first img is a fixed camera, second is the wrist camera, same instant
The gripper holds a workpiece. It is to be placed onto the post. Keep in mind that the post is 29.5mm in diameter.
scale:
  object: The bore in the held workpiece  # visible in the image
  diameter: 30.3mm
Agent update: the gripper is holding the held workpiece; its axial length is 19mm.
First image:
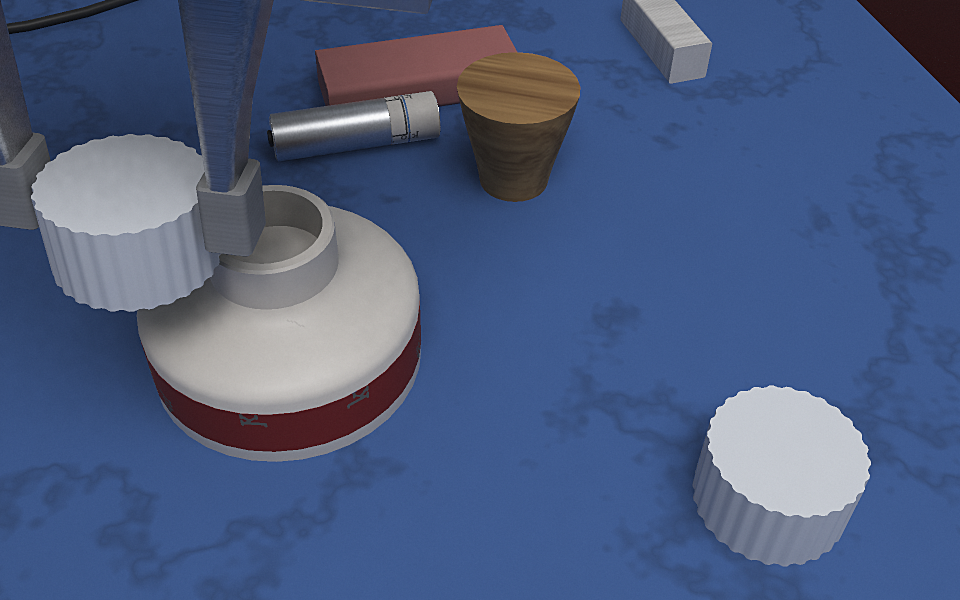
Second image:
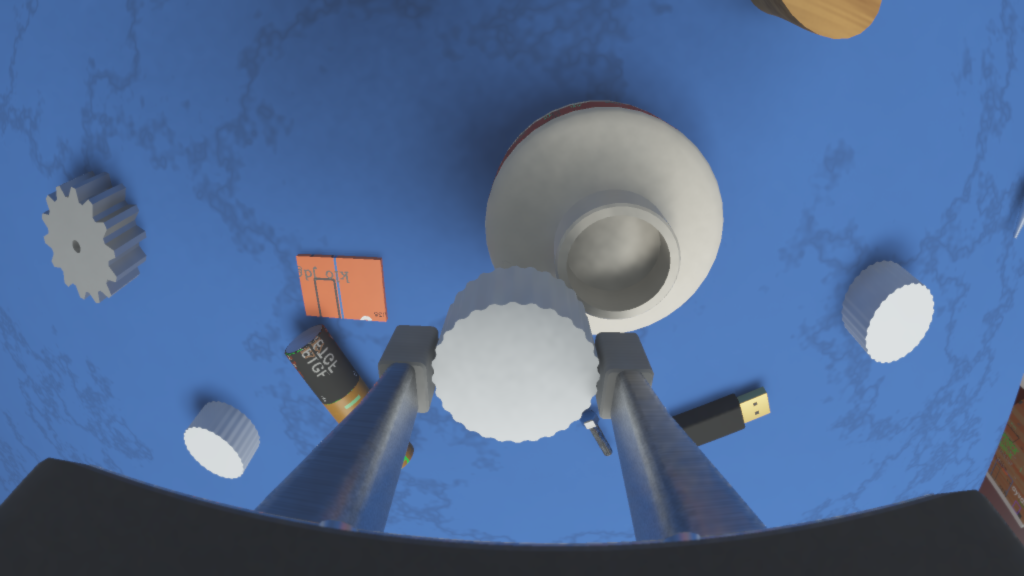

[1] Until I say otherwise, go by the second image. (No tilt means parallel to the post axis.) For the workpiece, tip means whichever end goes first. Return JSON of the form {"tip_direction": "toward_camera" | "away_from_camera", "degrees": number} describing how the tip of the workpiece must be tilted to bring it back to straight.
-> {"tip_direction": "toward_camera", "degrees": 4.1}
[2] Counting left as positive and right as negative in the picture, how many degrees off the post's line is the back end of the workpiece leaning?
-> -2.4°
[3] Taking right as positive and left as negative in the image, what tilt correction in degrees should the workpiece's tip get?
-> 2.4°
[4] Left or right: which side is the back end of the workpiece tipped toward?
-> Right
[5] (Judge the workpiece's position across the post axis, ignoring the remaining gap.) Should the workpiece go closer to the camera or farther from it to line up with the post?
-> Closer
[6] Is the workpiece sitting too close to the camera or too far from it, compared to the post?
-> Too far
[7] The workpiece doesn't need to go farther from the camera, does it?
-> No, it doesn't.
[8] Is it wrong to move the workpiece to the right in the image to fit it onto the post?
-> No
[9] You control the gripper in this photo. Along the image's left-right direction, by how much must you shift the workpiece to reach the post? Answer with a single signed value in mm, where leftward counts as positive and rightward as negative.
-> -25.0 mm
